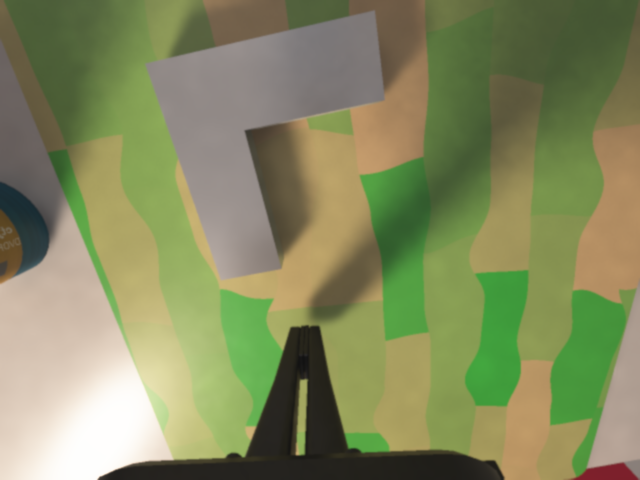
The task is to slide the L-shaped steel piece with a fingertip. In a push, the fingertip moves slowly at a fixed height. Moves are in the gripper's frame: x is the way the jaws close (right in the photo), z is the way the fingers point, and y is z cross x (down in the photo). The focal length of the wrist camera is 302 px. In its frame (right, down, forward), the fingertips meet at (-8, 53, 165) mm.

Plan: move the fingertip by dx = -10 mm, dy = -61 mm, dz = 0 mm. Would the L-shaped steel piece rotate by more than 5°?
No

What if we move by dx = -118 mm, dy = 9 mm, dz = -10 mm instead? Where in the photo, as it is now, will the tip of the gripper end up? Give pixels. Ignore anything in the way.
(81, 372)
